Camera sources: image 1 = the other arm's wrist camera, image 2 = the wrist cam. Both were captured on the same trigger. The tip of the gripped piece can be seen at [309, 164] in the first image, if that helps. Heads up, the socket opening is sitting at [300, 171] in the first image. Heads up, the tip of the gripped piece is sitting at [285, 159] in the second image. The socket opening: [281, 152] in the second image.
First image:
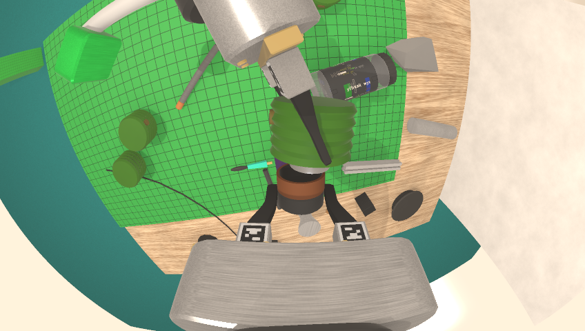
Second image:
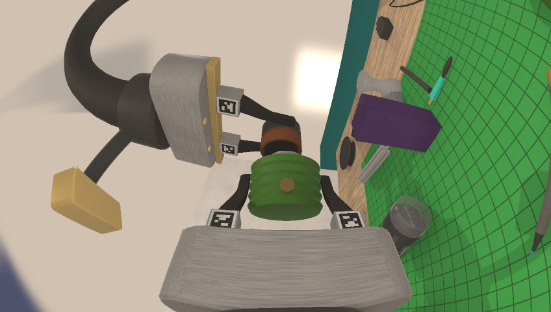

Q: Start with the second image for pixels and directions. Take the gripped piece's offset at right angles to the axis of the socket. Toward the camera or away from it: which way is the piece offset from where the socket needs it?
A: Away
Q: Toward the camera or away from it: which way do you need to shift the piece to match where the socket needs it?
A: Toward
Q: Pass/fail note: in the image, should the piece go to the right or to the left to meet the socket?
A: To the left
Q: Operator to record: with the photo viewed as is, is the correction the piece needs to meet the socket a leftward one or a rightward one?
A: Leftward
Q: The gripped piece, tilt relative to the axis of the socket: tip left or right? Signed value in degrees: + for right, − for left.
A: 1
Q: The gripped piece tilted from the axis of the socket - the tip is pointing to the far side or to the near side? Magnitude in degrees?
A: near side, 4°
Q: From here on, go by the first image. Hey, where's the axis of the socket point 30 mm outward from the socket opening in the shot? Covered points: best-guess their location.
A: [300, 126]
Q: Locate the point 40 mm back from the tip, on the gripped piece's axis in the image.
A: [314, 104]
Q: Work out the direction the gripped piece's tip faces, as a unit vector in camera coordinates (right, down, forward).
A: [-0.04, 0.91, 0.42]
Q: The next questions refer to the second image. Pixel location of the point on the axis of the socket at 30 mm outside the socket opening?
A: [280, 188]
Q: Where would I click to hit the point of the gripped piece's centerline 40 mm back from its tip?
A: [285, 209]
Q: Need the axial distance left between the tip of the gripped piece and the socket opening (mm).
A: 2.4 mm
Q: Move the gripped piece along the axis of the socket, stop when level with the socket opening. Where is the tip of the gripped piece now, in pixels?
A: [285, 157]
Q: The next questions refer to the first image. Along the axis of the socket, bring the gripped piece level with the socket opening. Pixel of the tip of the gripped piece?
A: [309, 168]
